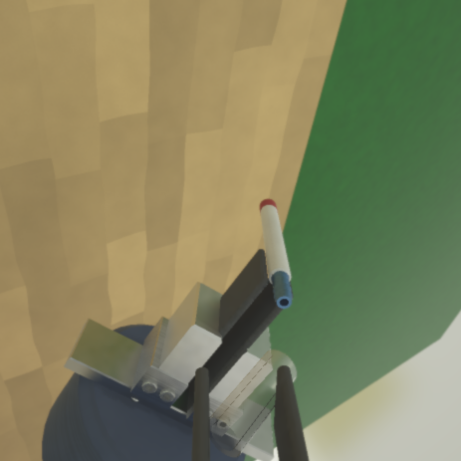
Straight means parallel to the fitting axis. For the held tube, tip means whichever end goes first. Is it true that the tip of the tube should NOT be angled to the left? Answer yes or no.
no
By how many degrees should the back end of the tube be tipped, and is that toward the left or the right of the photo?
34.2°, toward the right.
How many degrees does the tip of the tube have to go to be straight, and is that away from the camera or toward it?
7.1°, toward the camera
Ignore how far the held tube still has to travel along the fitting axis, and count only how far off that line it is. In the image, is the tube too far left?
Yes
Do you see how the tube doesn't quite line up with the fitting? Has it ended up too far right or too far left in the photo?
It's ended up too far left.
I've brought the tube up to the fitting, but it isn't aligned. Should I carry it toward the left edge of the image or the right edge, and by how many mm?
The right edge, 3.9 mm
